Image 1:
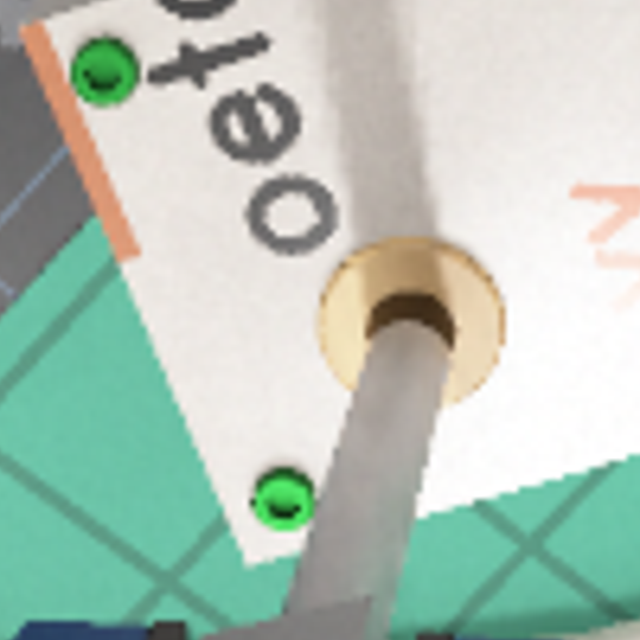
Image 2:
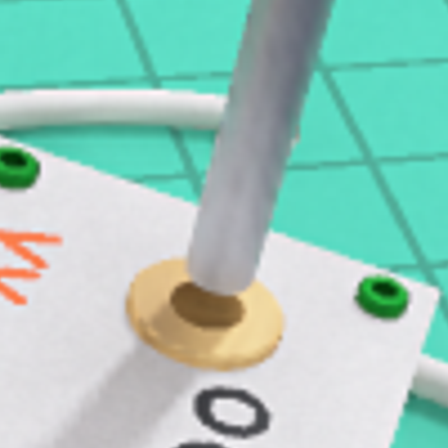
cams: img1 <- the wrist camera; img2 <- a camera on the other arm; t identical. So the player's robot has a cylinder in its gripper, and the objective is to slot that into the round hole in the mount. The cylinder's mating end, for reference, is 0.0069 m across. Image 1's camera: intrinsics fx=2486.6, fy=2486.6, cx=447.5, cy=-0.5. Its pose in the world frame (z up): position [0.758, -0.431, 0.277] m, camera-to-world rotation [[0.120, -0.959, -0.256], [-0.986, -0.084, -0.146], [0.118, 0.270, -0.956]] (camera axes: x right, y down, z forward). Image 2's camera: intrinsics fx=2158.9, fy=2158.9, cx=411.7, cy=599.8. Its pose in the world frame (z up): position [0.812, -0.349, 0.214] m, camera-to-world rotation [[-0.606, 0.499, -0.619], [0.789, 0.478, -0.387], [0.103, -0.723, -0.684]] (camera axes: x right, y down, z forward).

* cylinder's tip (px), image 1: [408, 361]
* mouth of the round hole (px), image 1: [410, 331]
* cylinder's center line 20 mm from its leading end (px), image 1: [379, 464]
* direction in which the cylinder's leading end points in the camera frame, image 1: [0.09, -0.24, 0.97]
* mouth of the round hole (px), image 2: [207, 305]
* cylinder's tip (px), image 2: [220, 269]
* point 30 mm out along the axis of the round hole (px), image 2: [275, 43]
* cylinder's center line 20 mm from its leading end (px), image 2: [263, 110]
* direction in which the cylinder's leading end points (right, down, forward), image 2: [-0.26, 0.60, 0.76]
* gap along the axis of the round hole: 4.2 mm
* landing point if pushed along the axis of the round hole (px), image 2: [211, 302]
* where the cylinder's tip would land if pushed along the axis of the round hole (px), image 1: [410, 338]

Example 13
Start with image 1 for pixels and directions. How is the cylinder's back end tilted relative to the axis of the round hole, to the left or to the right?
left

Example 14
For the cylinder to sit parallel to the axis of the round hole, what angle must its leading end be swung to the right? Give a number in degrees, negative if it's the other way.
-4

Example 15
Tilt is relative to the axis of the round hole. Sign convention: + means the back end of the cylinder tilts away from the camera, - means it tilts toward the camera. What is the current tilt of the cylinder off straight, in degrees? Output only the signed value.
-5
